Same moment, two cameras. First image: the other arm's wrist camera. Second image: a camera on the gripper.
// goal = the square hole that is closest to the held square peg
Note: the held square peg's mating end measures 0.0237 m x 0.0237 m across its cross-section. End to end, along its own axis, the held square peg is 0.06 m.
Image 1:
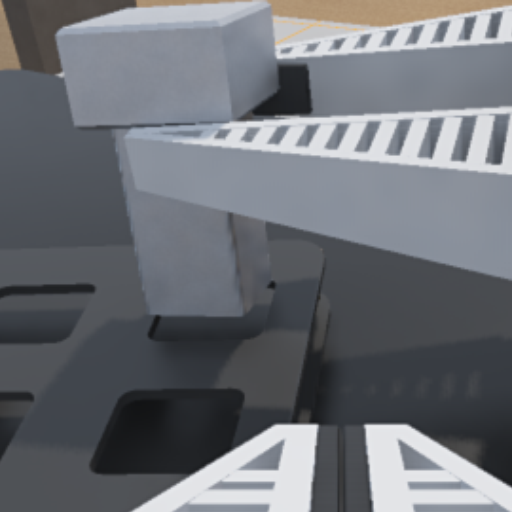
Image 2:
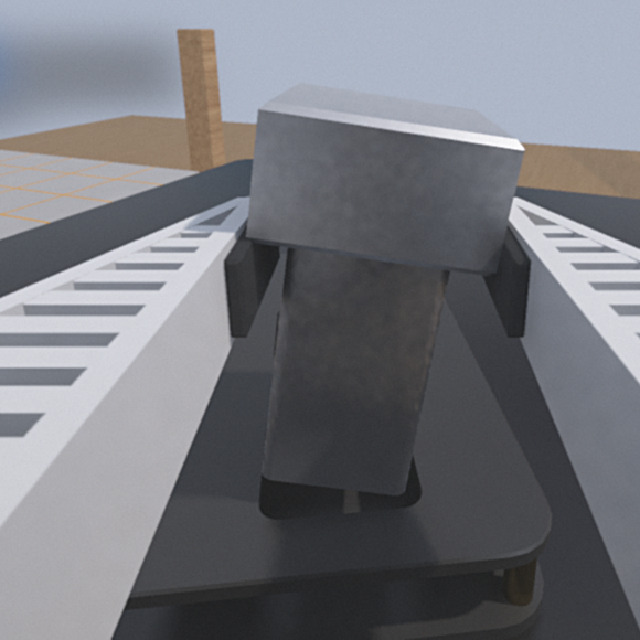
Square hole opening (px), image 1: (213, 308)
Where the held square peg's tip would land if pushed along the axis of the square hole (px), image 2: (338, 454)
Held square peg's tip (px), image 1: (211, 295)
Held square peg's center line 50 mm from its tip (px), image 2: (380, 170)
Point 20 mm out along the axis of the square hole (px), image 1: (198, 230)

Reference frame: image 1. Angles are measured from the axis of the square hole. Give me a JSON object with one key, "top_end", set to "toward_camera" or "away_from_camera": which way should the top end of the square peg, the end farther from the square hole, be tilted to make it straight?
{"top_end": "toward_camera"}
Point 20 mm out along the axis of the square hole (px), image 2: (335, 358)
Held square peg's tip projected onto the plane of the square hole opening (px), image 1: (213, 308)
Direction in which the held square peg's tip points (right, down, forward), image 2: [-0.15, 0.94, 0.29]

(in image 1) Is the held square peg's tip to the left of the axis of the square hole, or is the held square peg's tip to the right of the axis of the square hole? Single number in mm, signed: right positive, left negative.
0
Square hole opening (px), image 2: (338, 454)

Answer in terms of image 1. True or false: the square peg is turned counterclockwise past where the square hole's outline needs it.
False

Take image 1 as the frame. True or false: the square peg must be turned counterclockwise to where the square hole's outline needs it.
True
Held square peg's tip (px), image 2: (337, 438)
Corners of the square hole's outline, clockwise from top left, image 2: (267, 412), (400, 403), (425, 505), (256, 521)
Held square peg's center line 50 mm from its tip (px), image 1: (176, 66)

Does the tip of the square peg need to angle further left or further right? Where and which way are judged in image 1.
Further right

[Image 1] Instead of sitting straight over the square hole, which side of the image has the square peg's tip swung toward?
Left
